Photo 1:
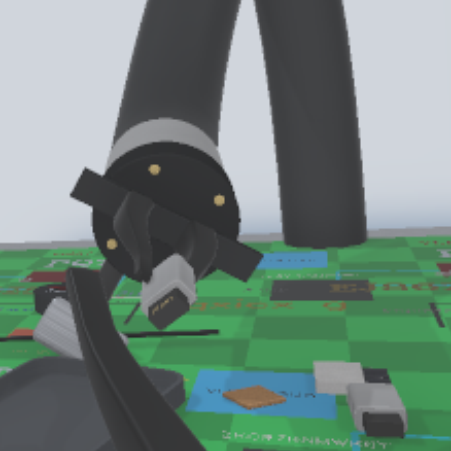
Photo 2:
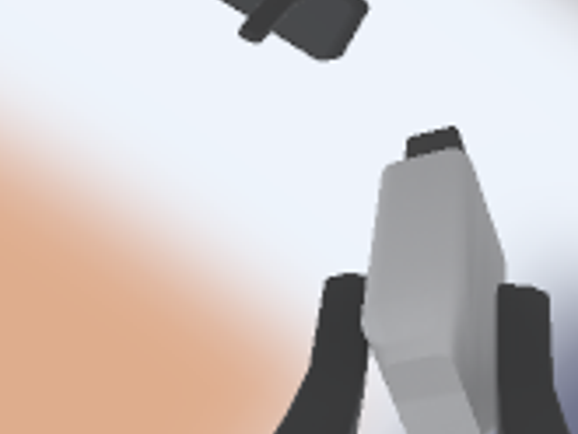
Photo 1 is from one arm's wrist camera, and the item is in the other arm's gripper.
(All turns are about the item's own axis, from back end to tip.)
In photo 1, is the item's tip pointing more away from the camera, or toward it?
Toward
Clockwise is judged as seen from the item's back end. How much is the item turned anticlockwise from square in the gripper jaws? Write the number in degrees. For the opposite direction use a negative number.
20
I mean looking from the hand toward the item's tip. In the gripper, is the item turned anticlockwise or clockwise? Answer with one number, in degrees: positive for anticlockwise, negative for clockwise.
20
